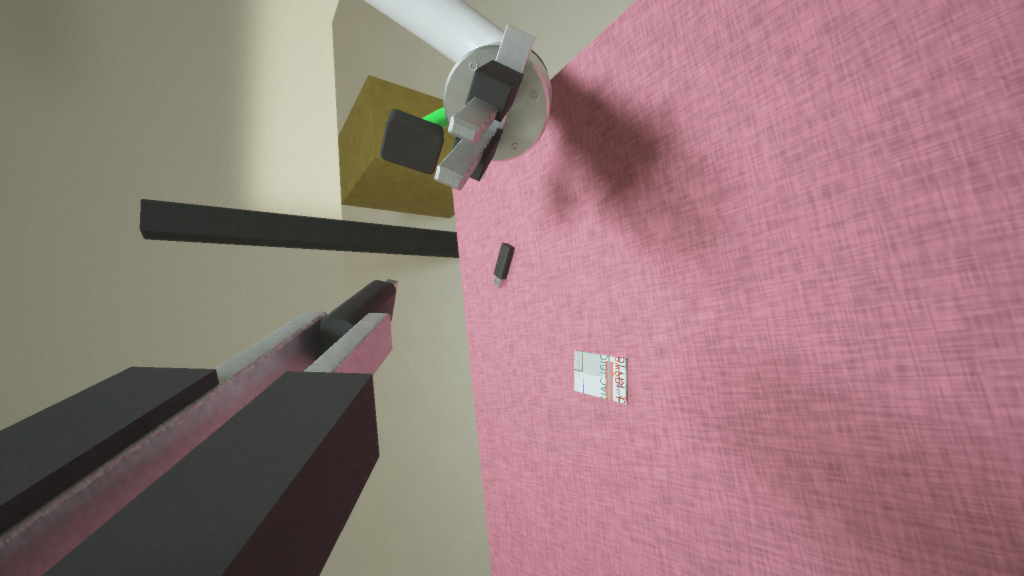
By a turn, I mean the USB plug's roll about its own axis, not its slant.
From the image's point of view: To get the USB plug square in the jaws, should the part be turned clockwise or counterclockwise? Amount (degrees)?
12 degrees counterclockwise
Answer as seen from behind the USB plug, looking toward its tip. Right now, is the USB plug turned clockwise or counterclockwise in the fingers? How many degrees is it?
12 degrees clockwise
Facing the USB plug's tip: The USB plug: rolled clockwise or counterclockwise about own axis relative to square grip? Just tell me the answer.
Counterclockwise
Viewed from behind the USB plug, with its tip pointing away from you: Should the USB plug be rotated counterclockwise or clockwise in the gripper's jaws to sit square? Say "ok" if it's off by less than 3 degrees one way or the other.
Counterclockwise
